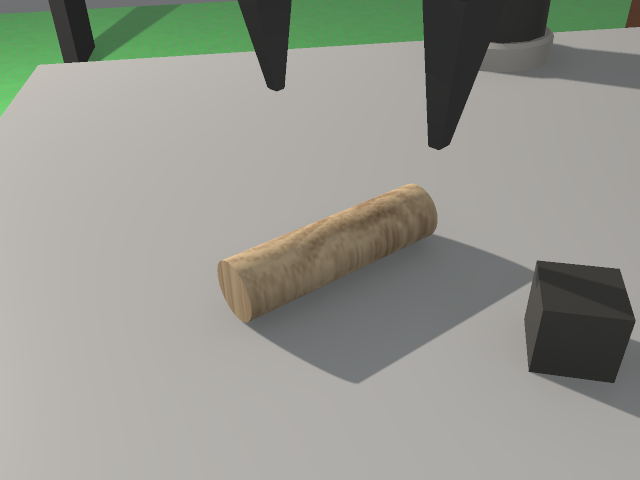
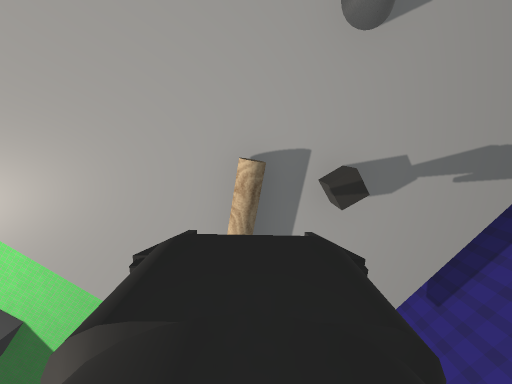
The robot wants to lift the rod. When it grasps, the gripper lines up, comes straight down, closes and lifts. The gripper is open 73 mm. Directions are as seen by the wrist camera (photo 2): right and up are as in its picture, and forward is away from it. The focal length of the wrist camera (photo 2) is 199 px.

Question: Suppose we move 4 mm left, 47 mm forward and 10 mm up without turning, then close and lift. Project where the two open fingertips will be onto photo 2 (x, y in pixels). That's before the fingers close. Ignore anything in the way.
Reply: (207, 211) and (287, 213)

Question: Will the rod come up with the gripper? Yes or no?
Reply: No
